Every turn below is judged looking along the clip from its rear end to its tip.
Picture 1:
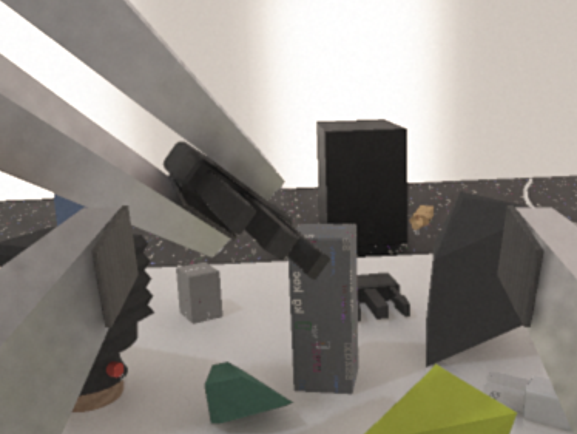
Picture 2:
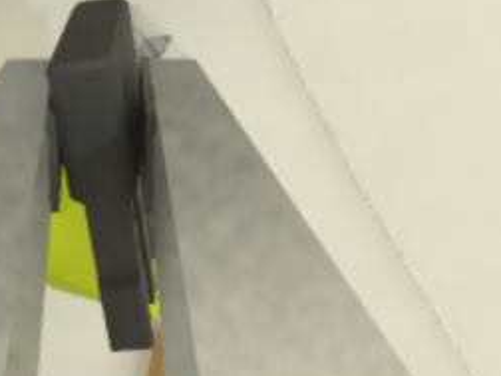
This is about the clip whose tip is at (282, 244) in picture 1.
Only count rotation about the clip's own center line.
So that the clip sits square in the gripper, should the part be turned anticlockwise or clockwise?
anticlockwise
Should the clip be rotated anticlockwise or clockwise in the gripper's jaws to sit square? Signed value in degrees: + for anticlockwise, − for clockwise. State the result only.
4.7
